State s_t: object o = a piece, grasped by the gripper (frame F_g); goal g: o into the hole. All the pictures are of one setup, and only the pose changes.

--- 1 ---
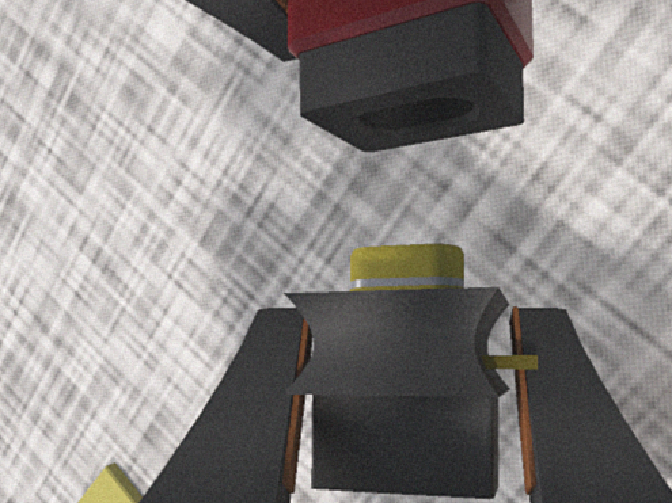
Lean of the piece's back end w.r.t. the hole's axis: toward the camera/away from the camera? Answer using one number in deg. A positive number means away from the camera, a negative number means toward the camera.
-2
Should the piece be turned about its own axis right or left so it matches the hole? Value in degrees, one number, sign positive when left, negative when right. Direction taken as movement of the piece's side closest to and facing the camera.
13
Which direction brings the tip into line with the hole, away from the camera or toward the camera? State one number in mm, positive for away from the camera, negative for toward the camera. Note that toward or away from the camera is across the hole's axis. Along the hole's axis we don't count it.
-2.9
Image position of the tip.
(406, 250)
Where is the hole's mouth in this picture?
(414, 119)
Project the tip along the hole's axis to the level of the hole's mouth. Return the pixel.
(404, 127)

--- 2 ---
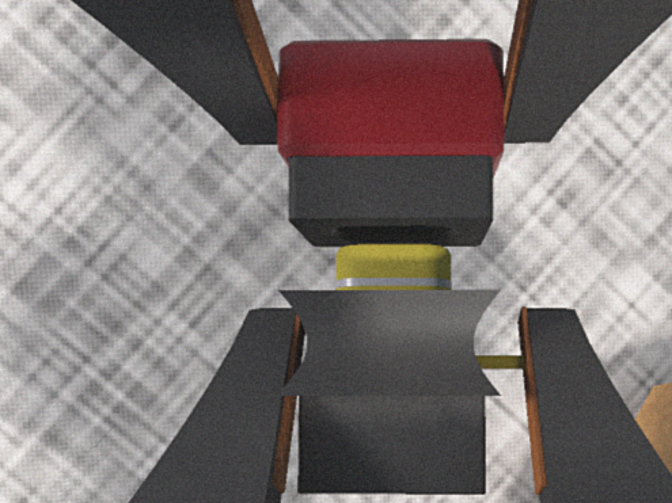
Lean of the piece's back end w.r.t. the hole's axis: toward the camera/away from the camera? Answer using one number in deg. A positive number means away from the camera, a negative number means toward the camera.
0
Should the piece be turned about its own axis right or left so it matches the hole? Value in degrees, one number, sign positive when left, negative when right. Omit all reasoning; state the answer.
0
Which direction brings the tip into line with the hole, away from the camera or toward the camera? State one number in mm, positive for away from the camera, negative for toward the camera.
0.0
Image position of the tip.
(393, 250)
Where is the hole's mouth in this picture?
(393, 233)
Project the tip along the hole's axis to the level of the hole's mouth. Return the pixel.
(393, 233)

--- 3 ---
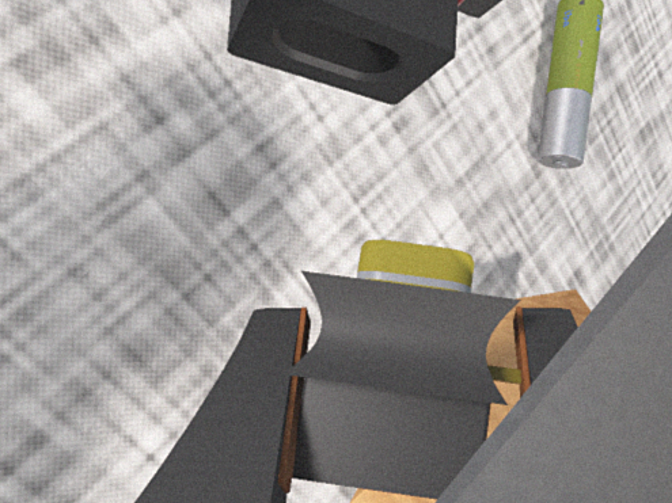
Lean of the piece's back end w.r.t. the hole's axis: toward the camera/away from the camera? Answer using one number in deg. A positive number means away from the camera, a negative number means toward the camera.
-1
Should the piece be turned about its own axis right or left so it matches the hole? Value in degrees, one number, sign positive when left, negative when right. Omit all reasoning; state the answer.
-31
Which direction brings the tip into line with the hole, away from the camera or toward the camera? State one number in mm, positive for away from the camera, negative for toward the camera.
-5.8
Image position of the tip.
(418, 250)
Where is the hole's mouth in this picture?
(339, 53)
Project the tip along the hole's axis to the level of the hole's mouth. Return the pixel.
(427, 82)

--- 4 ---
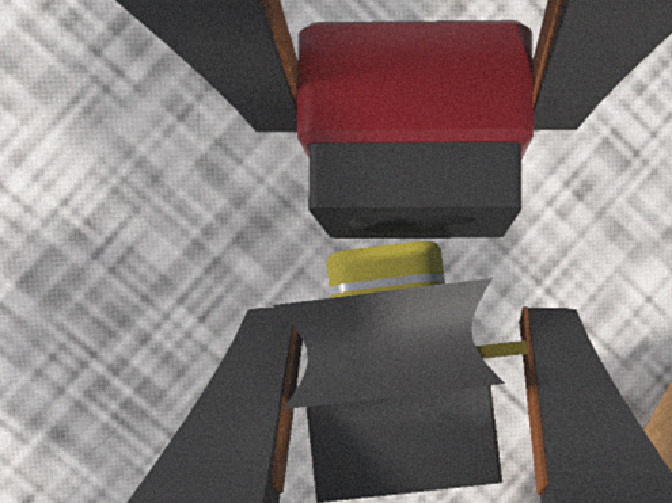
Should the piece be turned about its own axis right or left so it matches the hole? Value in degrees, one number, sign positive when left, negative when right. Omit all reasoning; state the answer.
-1
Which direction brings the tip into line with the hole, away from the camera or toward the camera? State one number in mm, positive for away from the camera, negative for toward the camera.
-3.0
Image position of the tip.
(383, 250)
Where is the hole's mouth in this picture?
(415, 224)
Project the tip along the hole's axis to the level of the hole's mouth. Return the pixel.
(383, 229)

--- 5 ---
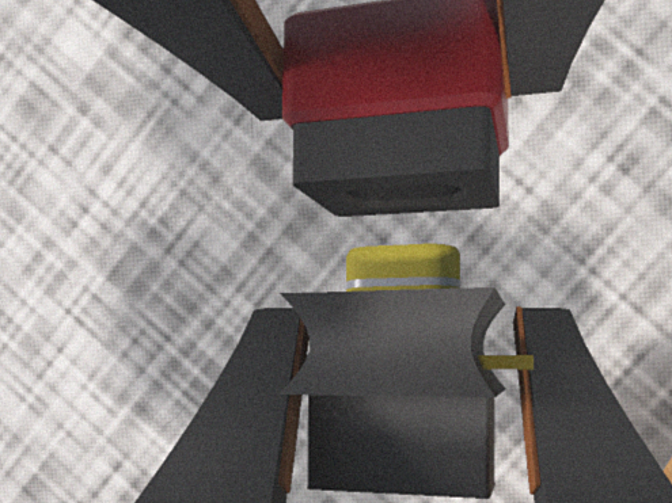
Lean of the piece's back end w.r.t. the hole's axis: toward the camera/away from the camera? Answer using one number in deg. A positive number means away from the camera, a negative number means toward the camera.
0
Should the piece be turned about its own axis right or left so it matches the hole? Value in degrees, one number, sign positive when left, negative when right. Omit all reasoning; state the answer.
0
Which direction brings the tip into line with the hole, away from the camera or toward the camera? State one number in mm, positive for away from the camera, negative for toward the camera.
0.0
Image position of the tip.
(402, 250)
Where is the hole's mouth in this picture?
(402, 196)
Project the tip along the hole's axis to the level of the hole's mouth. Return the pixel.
(402, 196)

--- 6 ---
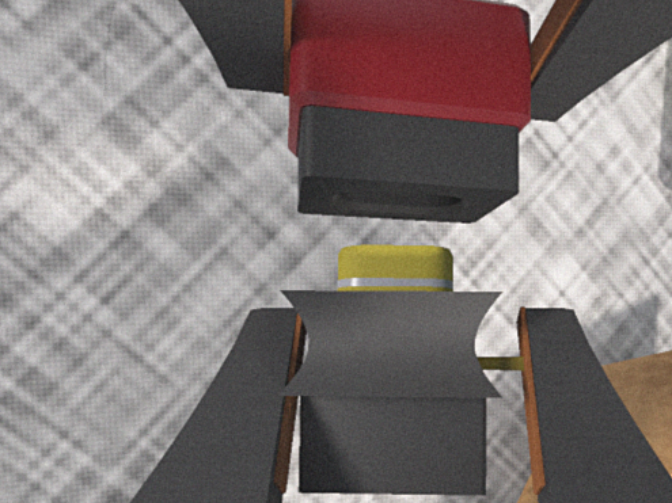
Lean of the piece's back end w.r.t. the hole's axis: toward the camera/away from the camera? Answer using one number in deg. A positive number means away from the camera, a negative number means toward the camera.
0
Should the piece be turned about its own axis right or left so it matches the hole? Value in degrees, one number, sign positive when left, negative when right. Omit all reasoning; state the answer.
-14
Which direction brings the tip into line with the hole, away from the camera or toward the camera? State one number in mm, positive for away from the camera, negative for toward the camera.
-6.0
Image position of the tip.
(395, 250)
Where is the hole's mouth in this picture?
(401, 203)
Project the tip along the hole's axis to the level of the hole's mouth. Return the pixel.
(396, 213)

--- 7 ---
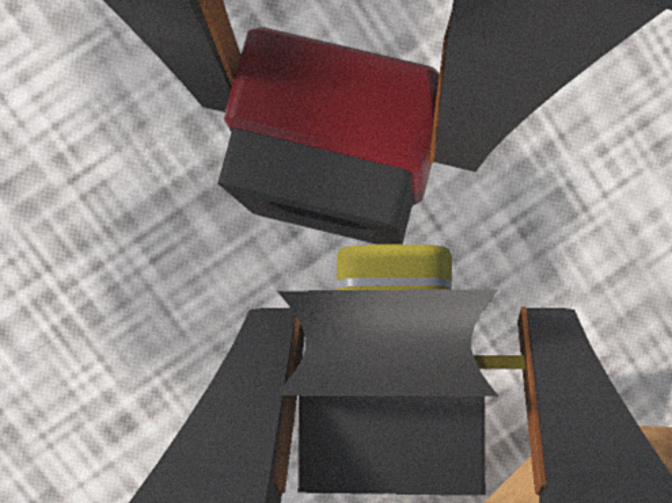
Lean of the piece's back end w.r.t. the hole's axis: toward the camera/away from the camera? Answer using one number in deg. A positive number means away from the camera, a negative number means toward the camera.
-3
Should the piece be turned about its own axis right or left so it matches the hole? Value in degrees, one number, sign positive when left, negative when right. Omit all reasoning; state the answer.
-2
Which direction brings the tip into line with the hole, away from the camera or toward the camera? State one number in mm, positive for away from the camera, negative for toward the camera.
9.8
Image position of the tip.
(394, 250)
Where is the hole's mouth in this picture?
(317, 219)
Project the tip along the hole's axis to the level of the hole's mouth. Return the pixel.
(399, 229)

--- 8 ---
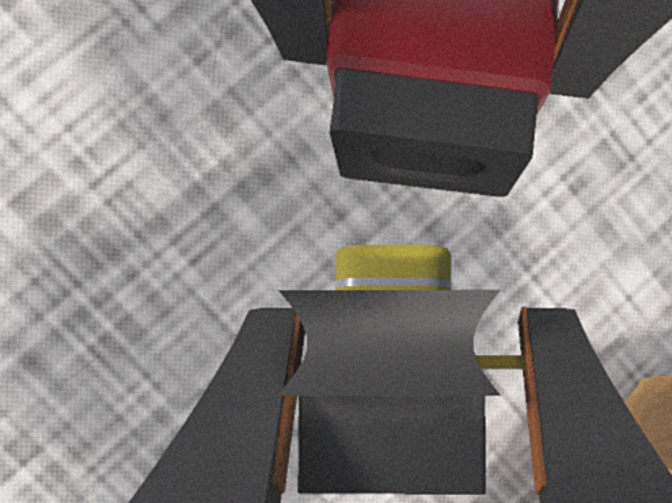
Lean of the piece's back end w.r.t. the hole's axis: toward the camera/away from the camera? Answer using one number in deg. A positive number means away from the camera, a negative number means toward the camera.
1
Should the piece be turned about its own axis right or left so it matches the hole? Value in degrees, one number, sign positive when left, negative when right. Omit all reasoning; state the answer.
-3
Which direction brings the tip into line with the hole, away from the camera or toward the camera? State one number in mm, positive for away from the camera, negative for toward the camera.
-0.9
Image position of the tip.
(393, 250)
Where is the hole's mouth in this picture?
(427, 167)
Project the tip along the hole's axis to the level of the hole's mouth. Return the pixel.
(403, 166)
